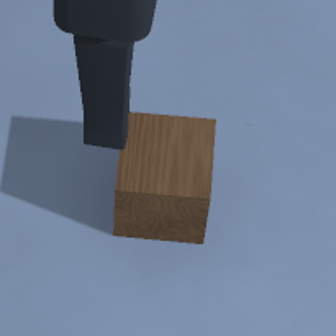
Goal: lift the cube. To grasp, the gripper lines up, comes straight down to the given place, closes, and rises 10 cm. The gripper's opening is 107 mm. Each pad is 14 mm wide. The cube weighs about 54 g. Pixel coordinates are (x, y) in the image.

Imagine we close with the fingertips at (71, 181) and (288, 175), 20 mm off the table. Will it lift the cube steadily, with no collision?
Yes.
